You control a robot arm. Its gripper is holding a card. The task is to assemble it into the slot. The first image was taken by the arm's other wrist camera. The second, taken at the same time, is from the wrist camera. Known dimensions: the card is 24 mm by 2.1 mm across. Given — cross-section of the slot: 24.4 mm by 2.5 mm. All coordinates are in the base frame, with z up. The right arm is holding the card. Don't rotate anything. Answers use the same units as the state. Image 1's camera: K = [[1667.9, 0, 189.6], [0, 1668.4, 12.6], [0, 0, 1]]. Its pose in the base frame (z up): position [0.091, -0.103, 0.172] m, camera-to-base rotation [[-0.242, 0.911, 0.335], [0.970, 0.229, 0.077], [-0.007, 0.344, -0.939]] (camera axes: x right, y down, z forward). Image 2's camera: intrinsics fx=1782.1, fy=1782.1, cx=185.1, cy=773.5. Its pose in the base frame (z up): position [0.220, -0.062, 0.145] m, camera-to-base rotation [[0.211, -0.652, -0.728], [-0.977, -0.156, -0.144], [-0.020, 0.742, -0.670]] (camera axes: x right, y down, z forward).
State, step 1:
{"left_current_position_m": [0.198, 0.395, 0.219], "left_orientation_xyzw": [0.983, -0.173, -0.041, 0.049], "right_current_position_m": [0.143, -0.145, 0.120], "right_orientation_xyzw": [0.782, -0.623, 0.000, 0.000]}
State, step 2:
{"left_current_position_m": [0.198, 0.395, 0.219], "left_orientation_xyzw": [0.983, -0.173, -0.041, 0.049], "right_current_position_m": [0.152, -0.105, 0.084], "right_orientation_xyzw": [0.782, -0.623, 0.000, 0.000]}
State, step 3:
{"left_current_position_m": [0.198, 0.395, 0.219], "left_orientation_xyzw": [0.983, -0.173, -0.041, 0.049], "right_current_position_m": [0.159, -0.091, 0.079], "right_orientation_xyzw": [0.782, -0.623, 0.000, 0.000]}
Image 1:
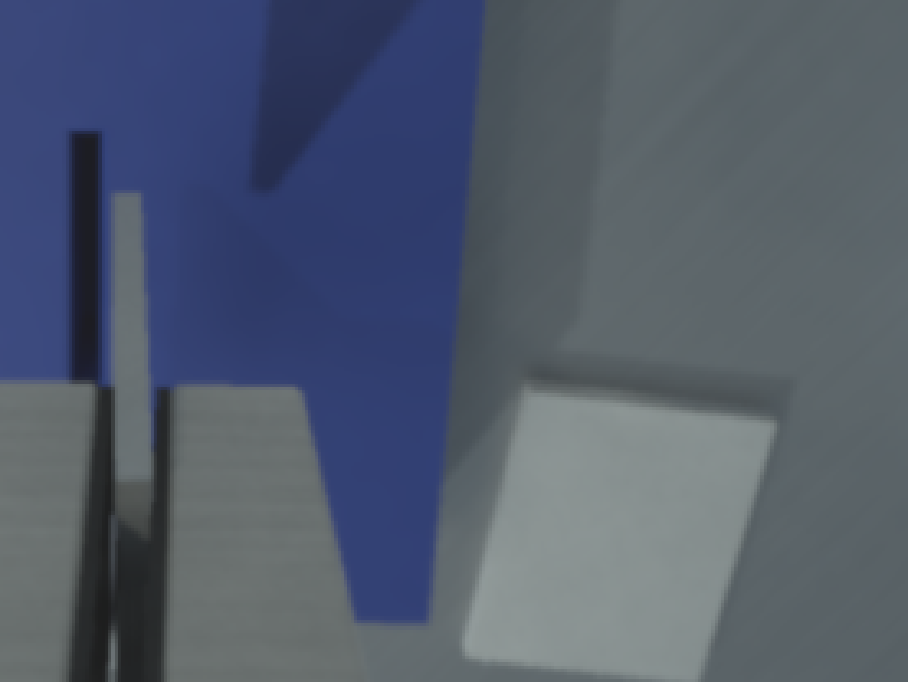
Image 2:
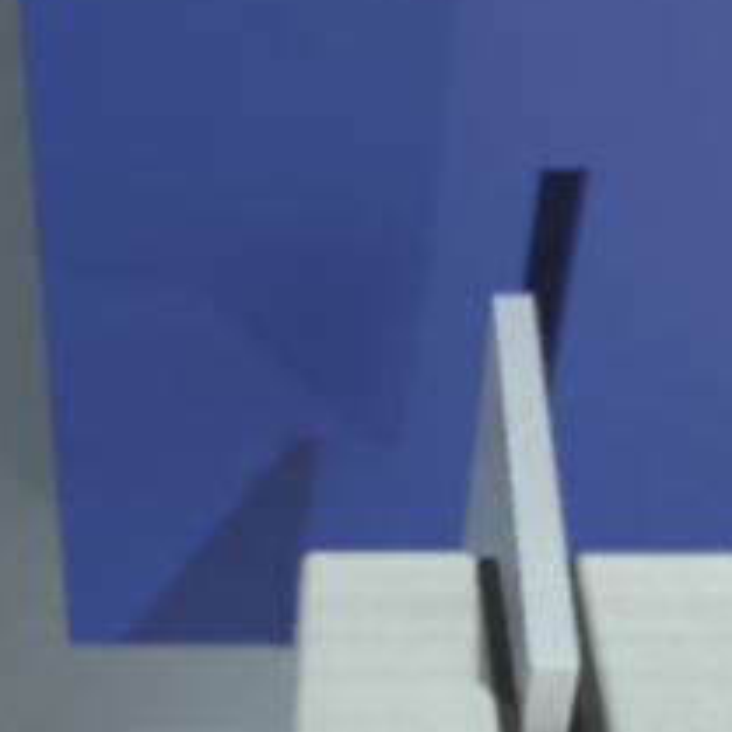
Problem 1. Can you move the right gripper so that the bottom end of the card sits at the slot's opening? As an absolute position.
[0.161, -0.094, 0.067]

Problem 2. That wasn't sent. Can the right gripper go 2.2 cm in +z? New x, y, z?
[0.159, -0.091, 0.101]
